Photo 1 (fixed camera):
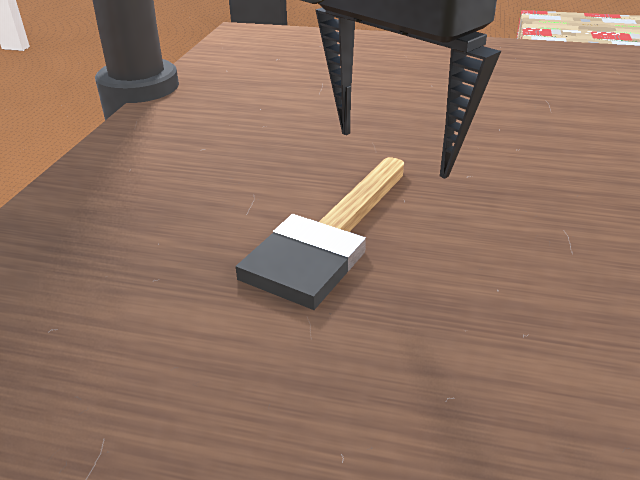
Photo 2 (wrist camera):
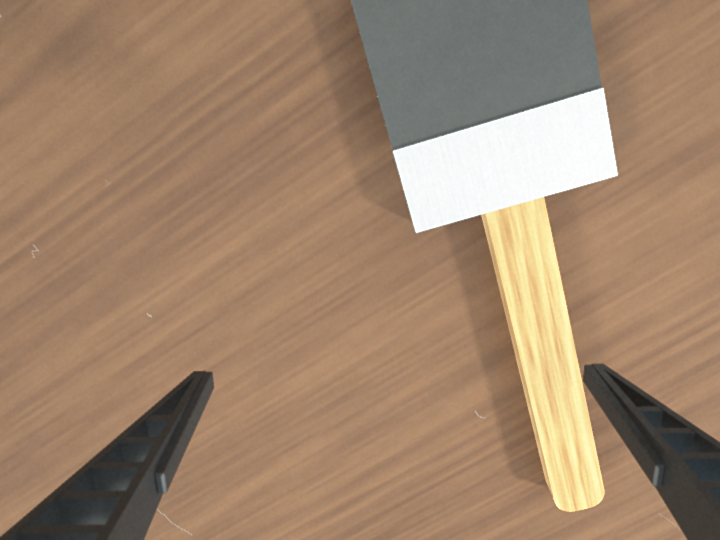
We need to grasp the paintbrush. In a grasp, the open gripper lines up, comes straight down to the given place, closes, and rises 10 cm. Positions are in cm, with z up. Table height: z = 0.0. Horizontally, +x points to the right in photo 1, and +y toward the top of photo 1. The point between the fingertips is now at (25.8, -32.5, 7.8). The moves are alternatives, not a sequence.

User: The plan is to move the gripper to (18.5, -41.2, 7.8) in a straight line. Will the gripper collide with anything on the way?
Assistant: No.

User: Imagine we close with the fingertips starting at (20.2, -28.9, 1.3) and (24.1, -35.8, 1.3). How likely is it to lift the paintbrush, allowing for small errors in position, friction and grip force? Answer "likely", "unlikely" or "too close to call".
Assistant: too close to call

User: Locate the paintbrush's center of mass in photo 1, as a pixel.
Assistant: (327, 234)

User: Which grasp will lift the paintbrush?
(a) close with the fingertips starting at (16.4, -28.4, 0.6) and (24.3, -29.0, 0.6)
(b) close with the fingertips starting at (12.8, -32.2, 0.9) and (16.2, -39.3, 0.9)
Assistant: (a)

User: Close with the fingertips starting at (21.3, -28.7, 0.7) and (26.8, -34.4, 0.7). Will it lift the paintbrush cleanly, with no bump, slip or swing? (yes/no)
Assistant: yes

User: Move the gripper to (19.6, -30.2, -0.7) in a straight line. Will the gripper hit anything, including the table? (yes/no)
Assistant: yes

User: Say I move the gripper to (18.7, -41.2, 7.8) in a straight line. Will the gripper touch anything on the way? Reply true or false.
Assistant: false
